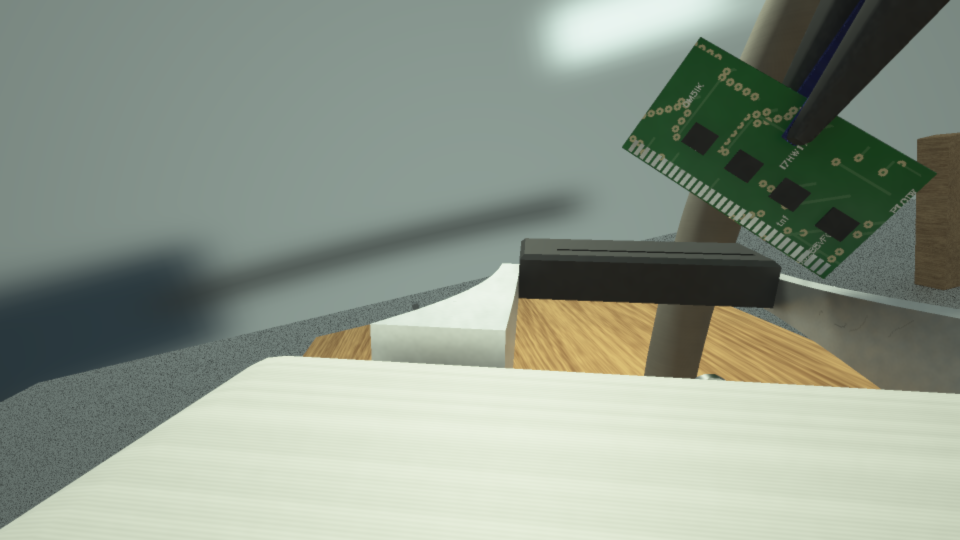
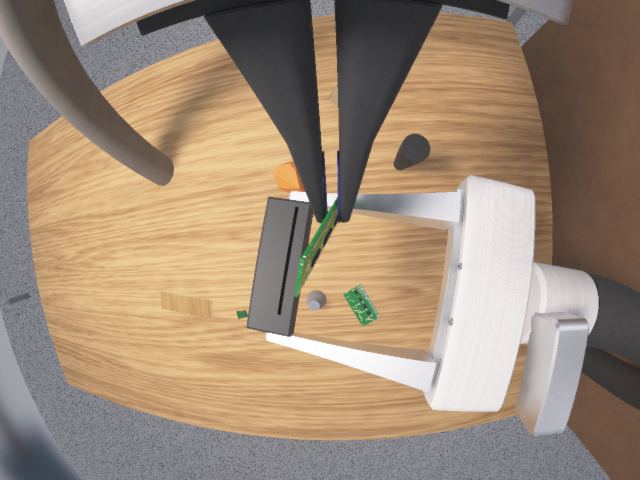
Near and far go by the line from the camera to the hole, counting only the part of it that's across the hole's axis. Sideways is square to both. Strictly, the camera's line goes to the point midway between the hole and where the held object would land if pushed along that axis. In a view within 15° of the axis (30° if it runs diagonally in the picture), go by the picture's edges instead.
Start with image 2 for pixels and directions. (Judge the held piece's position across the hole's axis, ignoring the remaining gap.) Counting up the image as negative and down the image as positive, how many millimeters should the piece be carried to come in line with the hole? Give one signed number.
+7.0 mm

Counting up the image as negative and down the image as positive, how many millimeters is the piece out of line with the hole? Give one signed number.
-7.0 mm

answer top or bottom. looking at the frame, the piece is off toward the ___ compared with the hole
top

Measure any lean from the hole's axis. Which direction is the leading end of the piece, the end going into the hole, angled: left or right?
left

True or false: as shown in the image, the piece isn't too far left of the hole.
True

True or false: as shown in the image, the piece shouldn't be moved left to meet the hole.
False

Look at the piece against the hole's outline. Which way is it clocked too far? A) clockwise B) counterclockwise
A

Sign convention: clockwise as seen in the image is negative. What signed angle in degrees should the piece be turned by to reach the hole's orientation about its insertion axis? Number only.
16

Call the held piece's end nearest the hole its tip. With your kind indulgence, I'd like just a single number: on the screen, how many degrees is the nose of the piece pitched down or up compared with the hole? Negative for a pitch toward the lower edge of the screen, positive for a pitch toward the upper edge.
-29°

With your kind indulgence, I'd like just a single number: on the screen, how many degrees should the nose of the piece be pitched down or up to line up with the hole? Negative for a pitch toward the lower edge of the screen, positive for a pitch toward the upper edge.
+29°

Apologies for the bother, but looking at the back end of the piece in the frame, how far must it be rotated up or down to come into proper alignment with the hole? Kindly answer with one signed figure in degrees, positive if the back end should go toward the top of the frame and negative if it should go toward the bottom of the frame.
-29°

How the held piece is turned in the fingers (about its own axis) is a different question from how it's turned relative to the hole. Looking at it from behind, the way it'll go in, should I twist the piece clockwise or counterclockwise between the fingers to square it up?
counterclockwise
